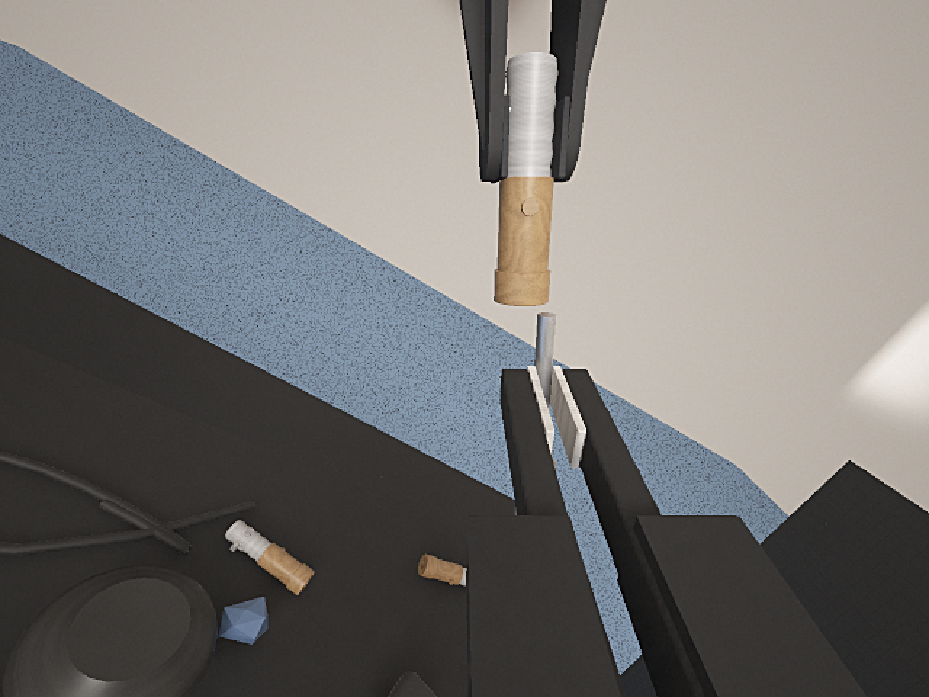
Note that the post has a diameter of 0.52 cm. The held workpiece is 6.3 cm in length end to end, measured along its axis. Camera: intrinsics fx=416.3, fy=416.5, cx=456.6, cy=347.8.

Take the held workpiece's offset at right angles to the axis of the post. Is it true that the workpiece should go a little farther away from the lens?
No
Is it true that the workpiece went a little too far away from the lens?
Yes
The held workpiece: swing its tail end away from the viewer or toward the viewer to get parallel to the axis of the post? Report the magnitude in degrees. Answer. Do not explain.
0 deg
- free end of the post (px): (546, 314)
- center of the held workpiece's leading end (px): (520, 301)
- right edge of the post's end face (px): (556, 314)
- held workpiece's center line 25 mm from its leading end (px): (524, 214)
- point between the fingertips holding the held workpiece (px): (524, 181)
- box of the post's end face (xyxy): [537, 312, 556, 316]
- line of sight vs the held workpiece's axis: 79 deg
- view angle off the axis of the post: 77 deg
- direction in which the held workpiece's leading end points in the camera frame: [0.00, 0.95, 0.30]
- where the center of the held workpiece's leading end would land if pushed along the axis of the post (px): (520, 306)
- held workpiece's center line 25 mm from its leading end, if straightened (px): (524, 214)
